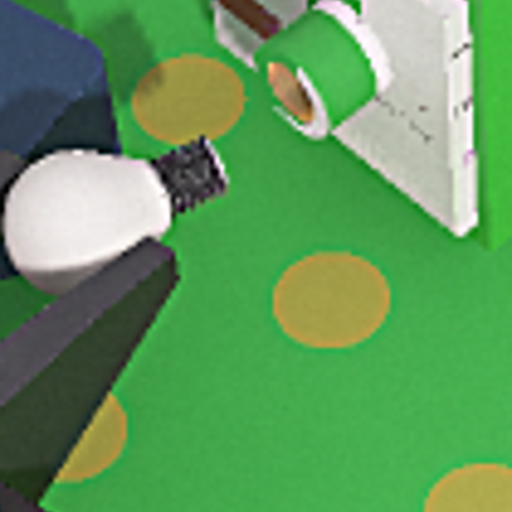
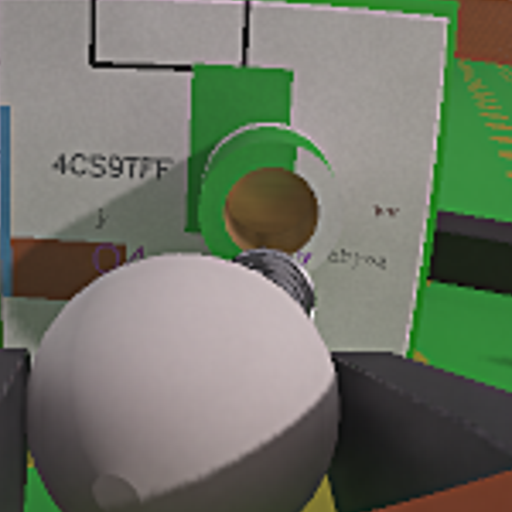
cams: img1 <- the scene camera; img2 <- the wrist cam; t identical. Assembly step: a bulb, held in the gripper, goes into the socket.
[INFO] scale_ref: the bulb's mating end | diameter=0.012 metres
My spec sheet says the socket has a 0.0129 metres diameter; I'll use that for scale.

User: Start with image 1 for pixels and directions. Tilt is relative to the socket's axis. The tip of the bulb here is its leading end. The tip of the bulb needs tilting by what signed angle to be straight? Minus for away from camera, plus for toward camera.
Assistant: -11.3°

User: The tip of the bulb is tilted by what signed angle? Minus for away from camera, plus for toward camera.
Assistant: +11.3°

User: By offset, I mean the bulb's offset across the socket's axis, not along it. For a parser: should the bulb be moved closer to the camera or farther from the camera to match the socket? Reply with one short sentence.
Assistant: It should be moved closer to the camera.

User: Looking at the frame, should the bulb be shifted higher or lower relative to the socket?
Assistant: Higher

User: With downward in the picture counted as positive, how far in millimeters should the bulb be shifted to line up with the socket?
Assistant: -2.0 mm

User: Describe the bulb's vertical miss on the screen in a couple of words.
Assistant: Too far down

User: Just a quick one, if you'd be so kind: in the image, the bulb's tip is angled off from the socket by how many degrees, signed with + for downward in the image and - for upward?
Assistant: +12.9°
